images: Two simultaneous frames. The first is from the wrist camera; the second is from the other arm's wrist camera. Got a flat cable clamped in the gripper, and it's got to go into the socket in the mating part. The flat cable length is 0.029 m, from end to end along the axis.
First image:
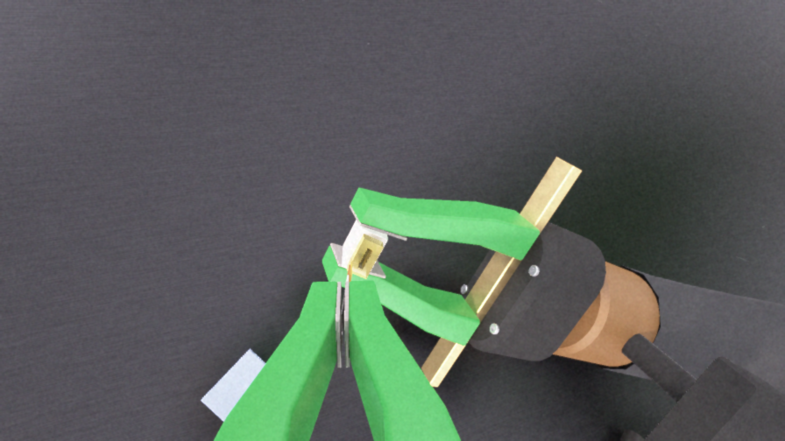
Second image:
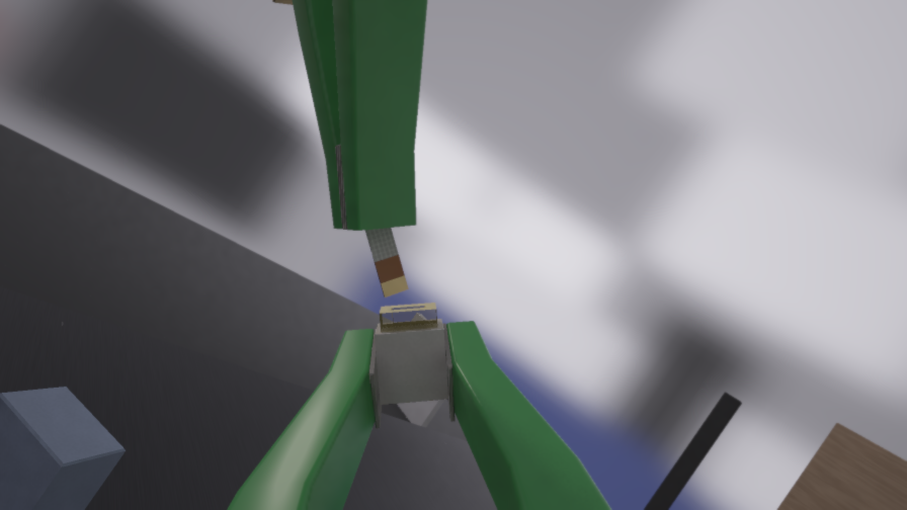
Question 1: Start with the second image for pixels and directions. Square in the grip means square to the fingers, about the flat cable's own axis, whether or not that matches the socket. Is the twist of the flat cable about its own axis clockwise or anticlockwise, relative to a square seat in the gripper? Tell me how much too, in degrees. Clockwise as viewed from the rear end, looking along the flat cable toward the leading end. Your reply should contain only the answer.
1° anticlockwise
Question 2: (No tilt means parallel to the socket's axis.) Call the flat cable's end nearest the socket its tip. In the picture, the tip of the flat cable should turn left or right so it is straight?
left
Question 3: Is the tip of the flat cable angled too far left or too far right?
Too far right
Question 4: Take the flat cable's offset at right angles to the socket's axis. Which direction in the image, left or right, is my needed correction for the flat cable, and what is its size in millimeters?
Right, 2.8 mm
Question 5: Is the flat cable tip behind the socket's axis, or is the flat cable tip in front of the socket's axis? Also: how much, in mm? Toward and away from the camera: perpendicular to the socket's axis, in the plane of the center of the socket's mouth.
4.4 mm behind
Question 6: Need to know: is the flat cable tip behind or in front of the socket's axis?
Behind
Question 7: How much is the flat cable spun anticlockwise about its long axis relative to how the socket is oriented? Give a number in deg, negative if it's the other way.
26
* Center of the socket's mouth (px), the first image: (365, 259)
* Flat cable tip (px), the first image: (351, 265)
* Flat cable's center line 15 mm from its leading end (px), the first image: (346, 292)
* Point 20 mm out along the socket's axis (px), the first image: (366, 286)
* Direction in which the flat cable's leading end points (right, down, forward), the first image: [0.03, -0.52, 0.85]
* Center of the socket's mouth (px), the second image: (408, 307)
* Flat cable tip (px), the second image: (396, 293)
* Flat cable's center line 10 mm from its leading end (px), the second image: (386, 258)
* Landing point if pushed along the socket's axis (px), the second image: (397, 305)
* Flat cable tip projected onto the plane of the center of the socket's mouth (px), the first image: (351, 261)
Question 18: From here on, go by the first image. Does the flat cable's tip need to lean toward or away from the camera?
It needs to lean away from the camera.
